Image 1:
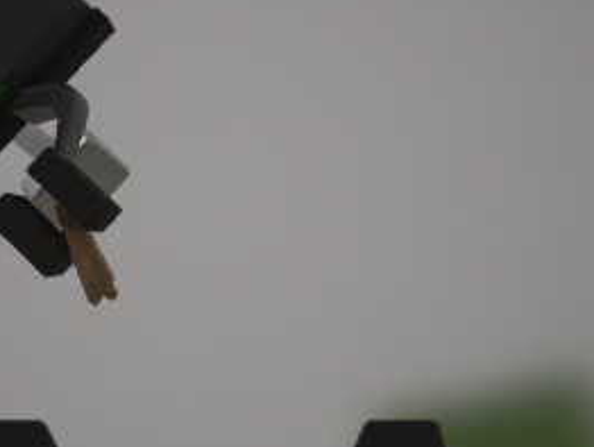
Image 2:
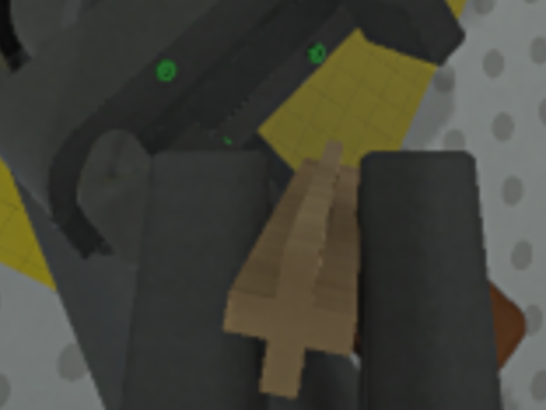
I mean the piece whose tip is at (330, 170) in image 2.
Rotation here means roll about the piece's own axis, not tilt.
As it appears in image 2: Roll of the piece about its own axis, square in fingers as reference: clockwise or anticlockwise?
Clockwise
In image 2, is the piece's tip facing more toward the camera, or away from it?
Away
